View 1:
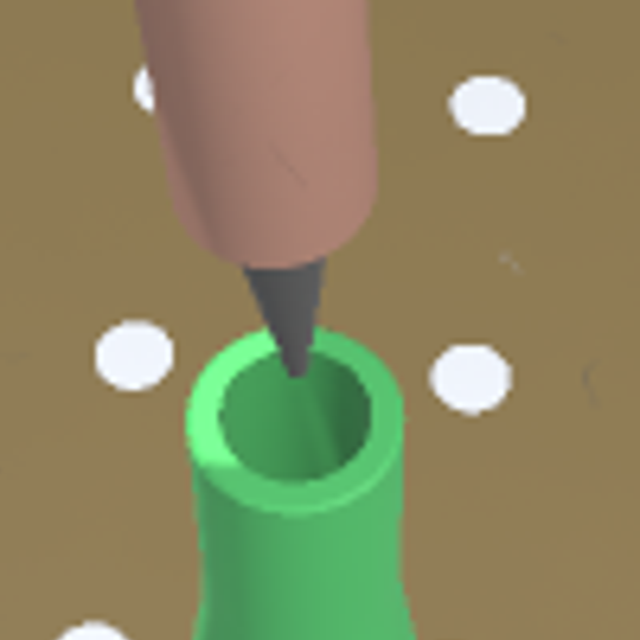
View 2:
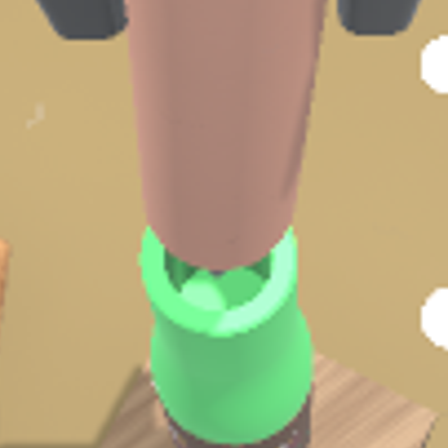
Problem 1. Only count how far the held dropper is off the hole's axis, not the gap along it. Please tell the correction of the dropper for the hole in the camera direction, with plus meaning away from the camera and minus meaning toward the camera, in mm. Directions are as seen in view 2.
+2.0 mm

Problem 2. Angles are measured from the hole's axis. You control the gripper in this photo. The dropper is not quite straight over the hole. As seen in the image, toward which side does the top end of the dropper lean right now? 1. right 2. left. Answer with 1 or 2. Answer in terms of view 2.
1
